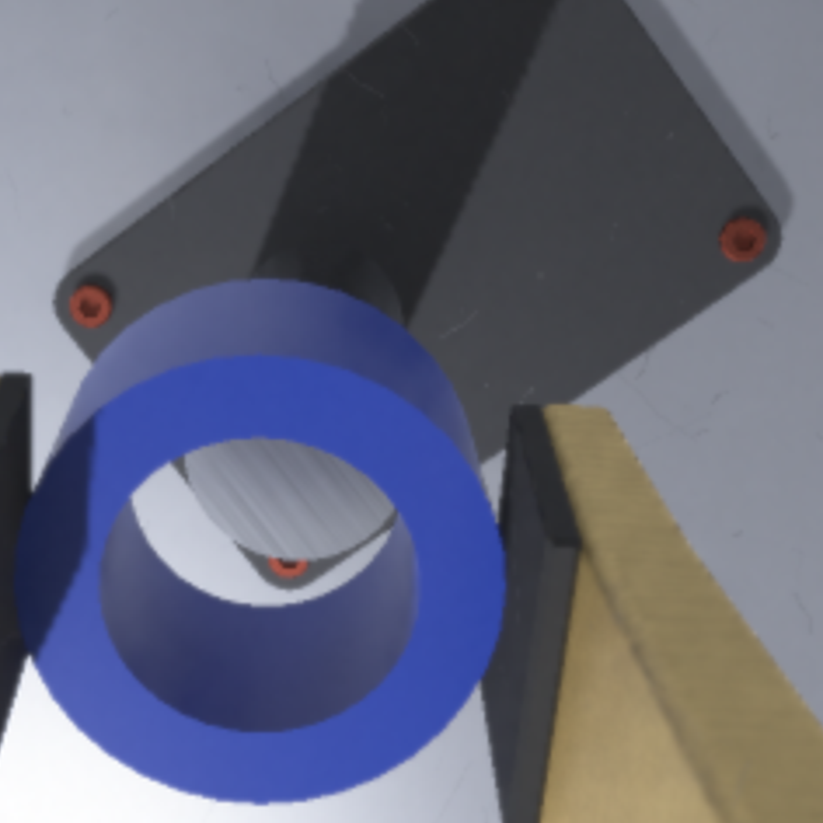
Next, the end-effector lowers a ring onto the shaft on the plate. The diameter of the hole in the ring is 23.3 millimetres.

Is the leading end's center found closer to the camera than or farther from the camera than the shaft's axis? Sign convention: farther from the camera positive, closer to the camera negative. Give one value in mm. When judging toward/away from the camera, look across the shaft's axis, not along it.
-5
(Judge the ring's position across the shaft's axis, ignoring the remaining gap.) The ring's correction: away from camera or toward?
Away from the camera.
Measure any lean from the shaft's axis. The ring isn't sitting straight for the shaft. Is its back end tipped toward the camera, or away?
Away
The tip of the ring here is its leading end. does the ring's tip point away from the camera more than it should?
no
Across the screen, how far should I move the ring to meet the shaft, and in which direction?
2 mm to the right
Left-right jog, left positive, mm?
-2 mm
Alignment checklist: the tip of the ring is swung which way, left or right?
left
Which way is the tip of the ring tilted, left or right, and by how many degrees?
Left, 3 degrees
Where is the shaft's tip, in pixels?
(297, 453)
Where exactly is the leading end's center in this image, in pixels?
(266, 480)
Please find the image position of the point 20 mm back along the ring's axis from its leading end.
(260, 579)
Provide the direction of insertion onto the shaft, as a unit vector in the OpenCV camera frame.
[0.05, -0.22, 0.97]
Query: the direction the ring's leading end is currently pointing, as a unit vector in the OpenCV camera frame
[0.00, -0.29, 0.96]
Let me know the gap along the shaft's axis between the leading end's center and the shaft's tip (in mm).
25 mm
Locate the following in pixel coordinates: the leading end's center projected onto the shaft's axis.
(282, 536)
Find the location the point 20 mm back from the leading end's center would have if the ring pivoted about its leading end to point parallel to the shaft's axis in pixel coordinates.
(248, 563)
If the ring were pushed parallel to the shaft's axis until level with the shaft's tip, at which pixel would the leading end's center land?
(283, 405)
